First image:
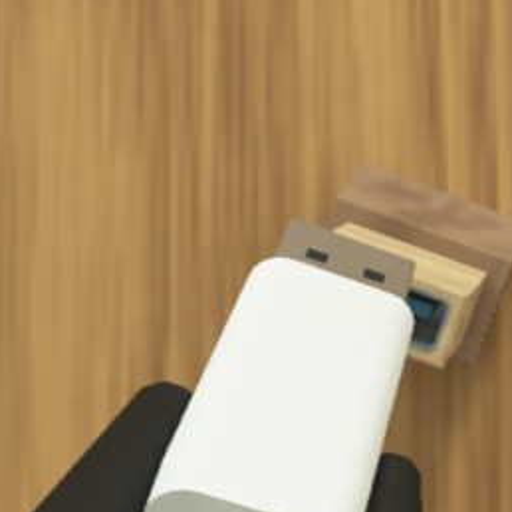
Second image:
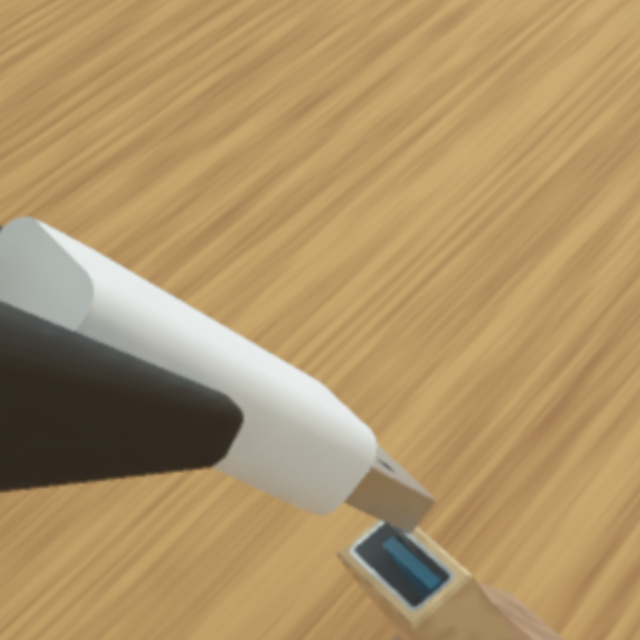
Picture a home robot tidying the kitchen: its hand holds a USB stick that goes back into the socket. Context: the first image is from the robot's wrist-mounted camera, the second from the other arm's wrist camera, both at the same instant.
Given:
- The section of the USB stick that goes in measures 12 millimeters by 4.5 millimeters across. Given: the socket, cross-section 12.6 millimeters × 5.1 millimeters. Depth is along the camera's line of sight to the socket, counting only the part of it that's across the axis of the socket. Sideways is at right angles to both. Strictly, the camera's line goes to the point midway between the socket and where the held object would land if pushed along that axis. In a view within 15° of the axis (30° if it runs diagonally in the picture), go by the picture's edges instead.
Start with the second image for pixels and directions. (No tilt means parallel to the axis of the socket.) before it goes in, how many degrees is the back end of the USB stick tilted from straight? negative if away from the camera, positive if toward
+10°

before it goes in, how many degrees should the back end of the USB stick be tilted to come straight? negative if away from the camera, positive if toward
-10°

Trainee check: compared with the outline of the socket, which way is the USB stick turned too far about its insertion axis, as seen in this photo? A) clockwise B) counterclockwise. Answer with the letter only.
A

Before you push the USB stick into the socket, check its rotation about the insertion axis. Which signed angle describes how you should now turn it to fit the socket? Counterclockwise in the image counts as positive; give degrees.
+2°

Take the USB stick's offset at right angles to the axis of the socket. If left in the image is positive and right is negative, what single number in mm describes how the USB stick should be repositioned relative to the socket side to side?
+4 mm

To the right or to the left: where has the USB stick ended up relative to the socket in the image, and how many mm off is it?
To the right, 4 mm

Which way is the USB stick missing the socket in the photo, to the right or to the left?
It's missing it to the right.

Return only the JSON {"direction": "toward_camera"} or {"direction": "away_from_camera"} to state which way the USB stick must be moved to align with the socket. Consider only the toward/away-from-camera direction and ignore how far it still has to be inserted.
{"direction": "toward_camera"}

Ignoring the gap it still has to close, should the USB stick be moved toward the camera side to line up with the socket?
Yes

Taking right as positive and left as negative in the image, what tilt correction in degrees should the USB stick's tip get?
-18°
